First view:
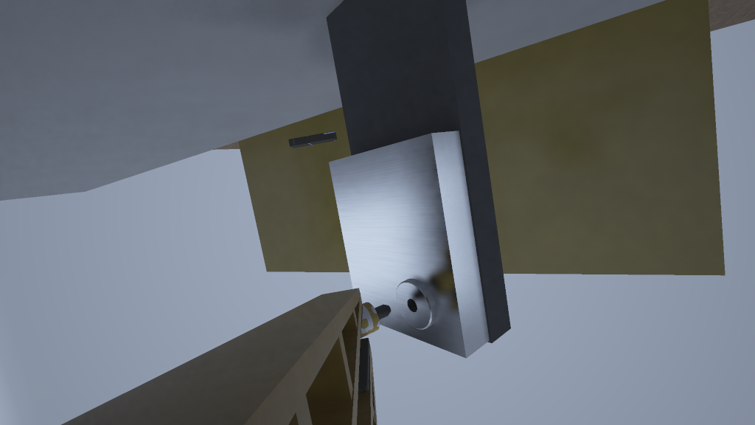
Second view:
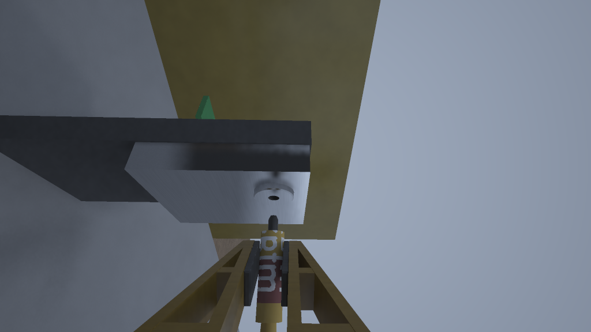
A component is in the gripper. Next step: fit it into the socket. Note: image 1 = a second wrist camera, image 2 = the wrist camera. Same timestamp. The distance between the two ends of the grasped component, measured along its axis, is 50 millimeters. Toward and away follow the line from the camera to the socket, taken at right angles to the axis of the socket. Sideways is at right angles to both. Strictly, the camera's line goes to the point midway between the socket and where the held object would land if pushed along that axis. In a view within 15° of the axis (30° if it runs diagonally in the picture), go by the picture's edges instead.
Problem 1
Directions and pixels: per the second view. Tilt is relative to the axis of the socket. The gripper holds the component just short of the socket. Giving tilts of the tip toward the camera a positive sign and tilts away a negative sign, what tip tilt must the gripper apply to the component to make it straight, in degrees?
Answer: -6.2°
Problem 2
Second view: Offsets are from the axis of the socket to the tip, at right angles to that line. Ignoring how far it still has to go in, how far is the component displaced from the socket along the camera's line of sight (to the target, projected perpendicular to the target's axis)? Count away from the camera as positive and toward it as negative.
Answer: +4.9 mm
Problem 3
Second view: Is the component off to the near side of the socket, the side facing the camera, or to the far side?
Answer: far
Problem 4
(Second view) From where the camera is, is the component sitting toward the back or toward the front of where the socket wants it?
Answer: back
